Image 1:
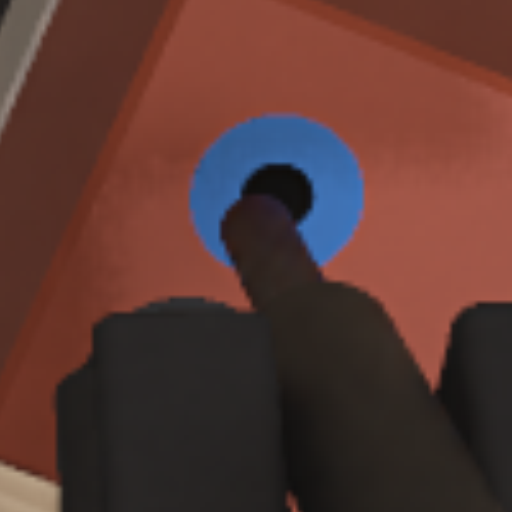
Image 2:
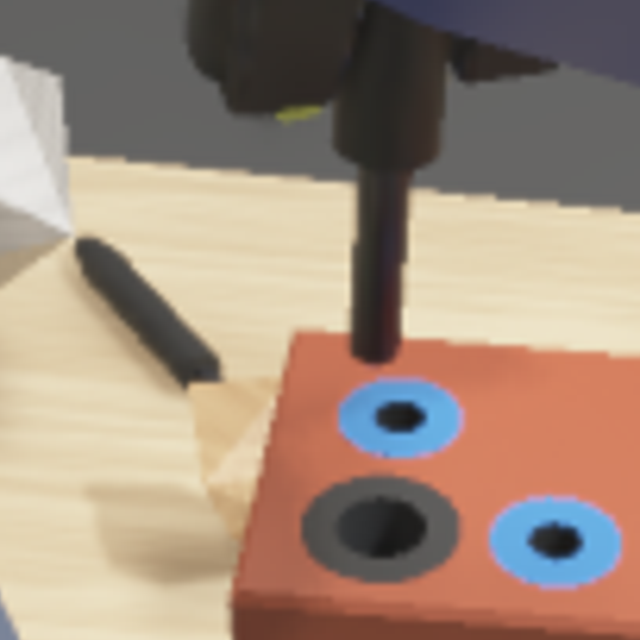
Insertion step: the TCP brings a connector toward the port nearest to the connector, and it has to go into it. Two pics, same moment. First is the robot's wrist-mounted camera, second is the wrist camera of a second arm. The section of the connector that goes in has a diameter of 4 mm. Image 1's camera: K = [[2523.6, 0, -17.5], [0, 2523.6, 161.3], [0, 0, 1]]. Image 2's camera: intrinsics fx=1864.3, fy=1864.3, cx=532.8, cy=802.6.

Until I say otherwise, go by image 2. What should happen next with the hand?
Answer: Swing the connector's back end 4 deg left, pivoting on its tip. Shift the connector 2.0 mm right. Then slide it straight in.

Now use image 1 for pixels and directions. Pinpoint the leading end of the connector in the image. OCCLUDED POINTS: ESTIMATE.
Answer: (254, 224)

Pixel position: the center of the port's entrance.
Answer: (276, 197)

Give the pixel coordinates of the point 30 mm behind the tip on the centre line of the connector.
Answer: (373, 463)

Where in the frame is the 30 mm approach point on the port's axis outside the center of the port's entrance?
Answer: (353, 411)

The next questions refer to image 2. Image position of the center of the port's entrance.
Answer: (400, 417)

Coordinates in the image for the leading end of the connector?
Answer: (373, 355)

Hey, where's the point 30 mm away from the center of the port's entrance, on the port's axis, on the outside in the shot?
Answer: (397, 62)

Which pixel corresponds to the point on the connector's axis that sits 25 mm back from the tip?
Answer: (392, 47)

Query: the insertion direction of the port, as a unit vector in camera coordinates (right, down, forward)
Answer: [-0.05, 0.64, 0.77]

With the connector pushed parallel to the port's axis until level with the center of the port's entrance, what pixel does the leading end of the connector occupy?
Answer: (374, 417)

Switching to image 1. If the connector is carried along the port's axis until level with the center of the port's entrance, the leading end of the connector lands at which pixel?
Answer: (242, 189)

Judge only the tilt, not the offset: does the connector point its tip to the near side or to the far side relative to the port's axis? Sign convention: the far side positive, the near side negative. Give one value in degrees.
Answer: -2
